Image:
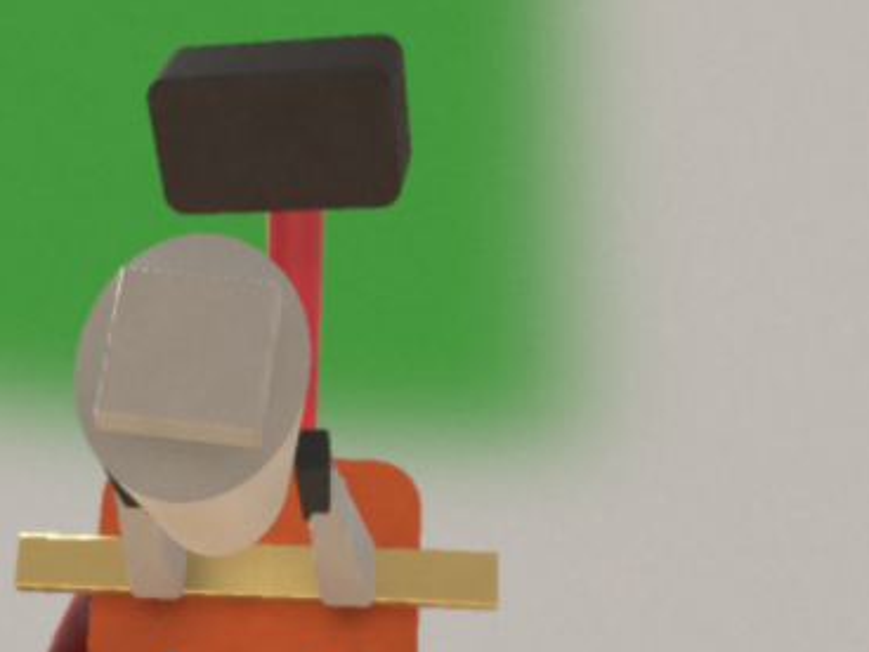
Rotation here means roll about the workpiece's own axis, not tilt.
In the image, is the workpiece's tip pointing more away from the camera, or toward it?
Toward
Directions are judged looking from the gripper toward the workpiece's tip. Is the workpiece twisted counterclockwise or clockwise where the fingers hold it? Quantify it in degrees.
Counterclockwise, 4.9 deg
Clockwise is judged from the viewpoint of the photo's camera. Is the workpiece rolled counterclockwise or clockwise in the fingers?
Clockwise
